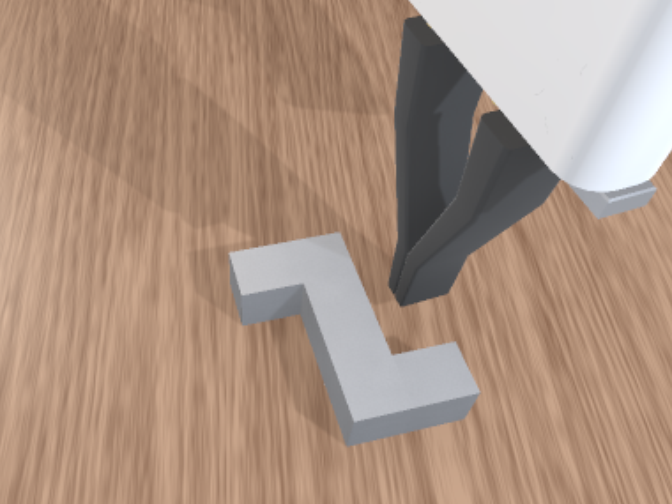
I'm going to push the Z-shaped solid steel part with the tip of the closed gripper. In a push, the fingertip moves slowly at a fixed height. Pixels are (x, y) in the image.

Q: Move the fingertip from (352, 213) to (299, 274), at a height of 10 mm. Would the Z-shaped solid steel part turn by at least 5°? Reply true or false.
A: true
